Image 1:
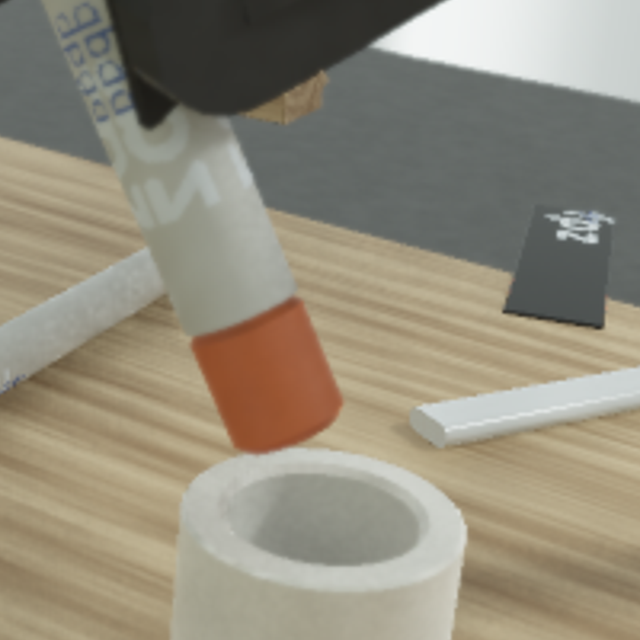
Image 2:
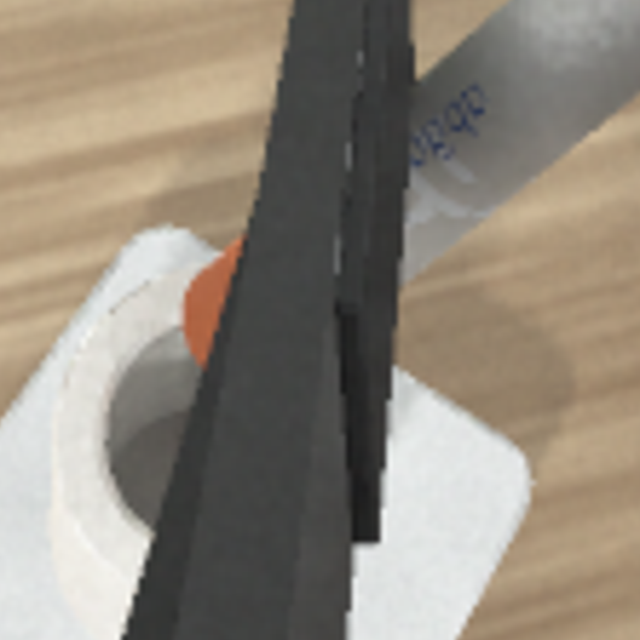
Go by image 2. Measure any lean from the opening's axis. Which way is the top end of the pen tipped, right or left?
It's tipped right.
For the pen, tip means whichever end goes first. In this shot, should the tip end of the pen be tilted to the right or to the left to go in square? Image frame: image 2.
It should be tilted to the right.
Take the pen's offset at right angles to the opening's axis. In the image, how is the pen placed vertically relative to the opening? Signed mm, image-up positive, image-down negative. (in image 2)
+4.9 mm
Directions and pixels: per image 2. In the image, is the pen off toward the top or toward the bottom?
Top
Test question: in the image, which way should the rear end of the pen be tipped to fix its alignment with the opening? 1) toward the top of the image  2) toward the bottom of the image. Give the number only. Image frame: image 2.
2
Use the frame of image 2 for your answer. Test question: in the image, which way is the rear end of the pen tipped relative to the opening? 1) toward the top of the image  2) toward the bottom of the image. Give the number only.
1
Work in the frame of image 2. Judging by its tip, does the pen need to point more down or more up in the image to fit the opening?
up
